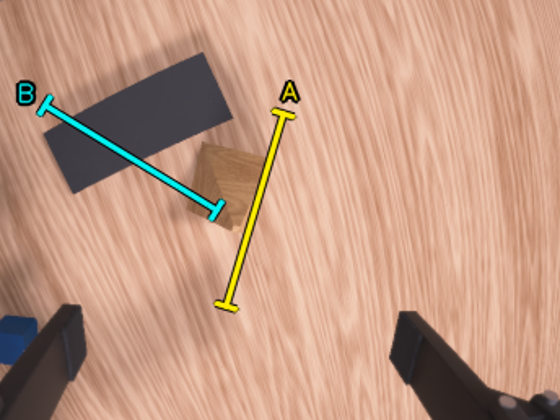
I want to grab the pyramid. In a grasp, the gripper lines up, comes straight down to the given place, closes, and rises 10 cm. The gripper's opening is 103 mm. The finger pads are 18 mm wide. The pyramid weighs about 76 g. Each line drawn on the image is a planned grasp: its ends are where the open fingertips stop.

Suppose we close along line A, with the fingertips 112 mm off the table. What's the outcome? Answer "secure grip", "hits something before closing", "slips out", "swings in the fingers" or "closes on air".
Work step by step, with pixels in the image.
Open fingertips: (226, 306) and (283, 113)
Way in: clear.
The fingers overlap it by 17 mm from their tips.
Width at the pads: 9 mm
Once gripped, the pads press on it about 10° from head-on.
Weight: about 76 g
Center of mass: (229, 192), 2 mm horizontally from the middle of where it's gripped
The pads can hold that.
Answer: secure grip
